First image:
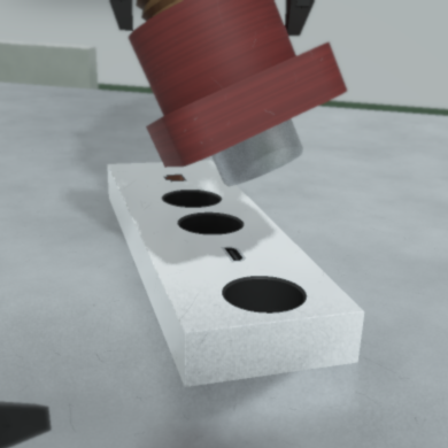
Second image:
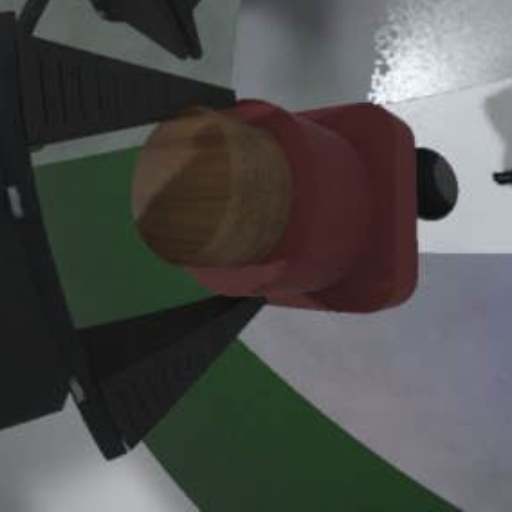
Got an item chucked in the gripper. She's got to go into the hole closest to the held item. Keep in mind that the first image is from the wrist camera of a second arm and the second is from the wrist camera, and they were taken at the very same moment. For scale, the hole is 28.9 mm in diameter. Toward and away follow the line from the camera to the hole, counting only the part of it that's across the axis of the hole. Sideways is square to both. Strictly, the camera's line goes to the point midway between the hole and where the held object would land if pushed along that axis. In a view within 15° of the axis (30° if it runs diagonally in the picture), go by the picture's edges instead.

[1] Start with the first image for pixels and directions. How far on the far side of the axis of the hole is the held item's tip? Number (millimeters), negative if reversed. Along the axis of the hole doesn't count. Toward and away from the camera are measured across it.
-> -0.2
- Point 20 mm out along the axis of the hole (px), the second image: (394, 199)
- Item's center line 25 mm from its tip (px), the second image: (303, 209)
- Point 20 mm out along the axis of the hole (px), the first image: (267, 241)
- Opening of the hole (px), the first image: (264, 293)
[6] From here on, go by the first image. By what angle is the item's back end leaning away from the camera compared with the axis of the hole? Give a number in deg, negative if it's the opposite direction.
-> 8
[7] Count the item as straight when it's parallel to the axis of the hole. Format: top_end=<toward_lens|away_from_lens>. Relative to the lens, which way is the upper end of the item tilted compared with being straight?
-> top_end=away_from_lens
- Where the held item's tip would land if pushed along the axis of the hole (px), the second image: (424, 179)
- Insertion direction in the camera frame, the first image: [-0.04, 0.91, 0.42]
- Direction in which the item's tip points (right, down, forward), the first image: [0.40, 0.88, 0.25]
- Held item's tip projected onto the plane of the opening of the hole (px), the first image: (257, 293)
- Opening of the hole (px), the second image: (424, 184)
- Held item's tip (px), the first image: (264, 169)
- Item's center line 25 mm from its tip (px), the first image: (234, 97)
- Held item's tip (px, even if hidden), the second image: (346, 216)
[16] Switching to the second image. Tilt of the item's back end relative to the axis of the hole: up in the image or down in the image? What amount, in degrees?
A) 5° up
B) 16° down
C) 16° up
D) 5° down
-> C
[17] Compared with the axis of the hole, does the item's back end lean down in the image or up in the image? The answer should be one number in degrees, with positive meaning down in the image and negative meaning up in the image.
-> -16
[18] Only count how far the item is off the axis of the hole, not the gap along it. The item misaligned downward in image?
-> No
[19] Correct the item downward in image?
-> Yes
